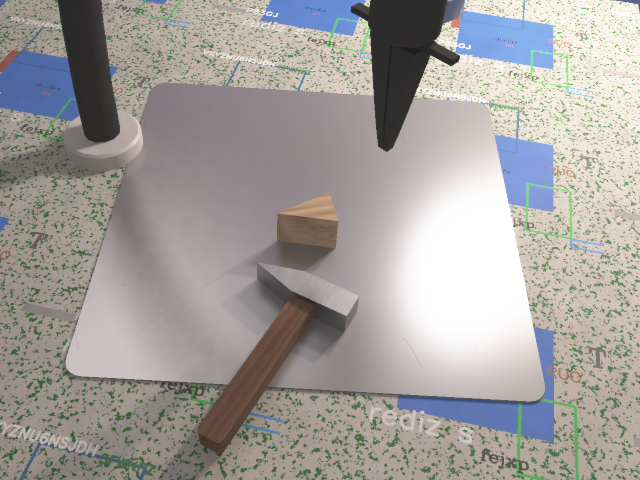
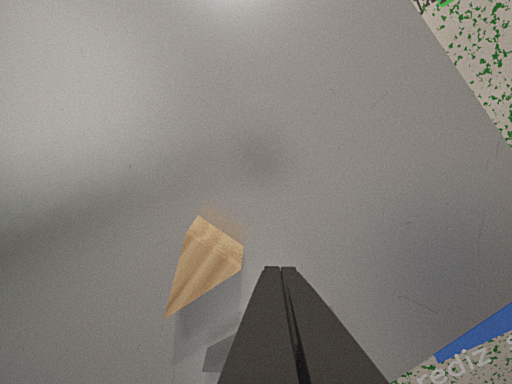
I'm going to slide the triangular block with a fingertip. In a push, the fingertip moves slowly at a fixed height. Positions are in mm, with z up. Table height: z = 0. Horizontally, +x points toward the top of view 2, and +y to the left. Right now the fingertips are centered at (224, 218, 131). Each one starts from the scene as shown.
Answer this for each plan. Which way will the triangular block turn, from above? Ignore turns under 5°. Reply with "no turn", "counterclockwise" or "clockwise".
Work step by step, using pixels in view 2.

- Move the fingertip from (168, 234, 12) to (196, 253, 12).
Center of mass: (201, 261)
Path: (246, 275) to (220, 240)
Looking along the push, its line passes 18 mm right of the center of mass.
Pushing on the right turns it counterclockwise.
Answer: counterclockwise

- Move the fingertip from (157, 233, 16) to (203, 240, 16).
Center of mass: (201, 261)
Path: (247, 292) to (238, 233)
Looking along the push, its line passes 28 mm right of the center of mass.
Pushing on the right turns it counterclockwise.
Answer: counterclockwise
